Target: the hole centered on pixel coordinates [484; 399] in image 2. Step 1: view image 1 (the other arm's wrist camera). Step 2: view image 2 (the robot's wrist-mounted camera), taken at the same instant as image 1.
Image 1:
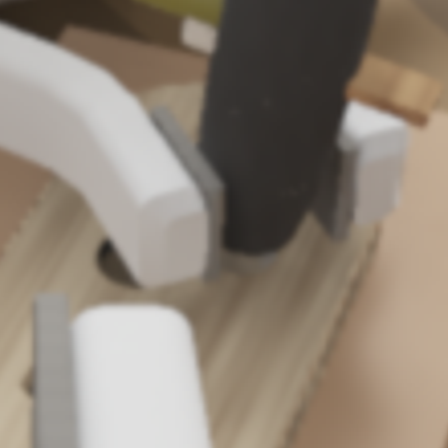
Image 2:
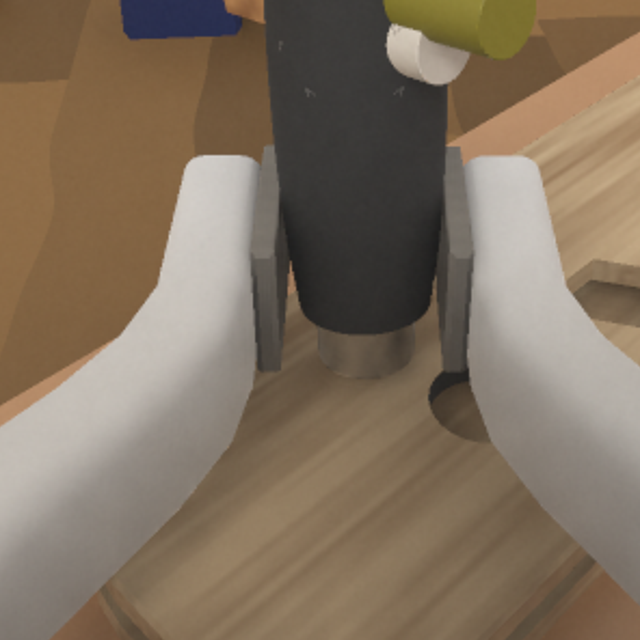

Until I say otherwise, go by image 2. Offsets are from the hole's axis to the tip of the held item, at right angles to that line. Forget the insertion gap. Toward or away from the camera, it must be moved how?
Toward the camera
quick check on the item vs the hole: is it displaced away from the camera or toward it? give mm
away from the camera, 3.3 mm
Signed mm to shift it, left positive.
-10.7 mm
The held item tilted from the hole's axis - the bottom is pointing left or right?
right
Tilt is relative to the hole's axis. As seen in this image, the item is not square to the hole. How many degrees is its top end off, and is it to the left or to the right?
2.5 degrees, to the left
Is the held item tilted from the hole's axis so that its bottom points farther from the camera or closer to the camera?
closer
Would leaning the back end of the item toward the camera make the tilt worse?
No
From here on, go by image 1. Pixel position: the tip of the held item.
(239, 244)
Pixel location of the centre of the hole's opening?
(138, 257)
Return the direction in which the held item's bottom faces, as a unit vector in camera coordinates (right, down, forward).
[-0.05, 0.61, 0.79]
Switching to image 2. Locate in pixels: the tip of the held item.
(366, 352)
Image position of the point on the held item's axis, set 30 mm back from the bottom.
(357, 37)
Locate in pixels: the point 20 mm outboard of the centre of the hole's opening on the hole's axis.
(500, 219)
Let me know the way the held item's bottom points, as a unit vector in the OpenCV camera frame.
[0.02, 0.93, 0.37]
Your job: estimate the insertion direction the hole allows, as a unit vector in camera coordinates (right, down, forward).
[-0.01, 0.84, 0.53]
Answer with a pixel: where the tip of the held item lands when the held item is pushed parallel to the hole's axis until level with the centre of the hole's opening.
(366, 365)
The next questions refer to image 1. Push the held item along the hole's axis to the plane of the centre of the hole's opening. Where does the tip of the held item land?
(238, 255)
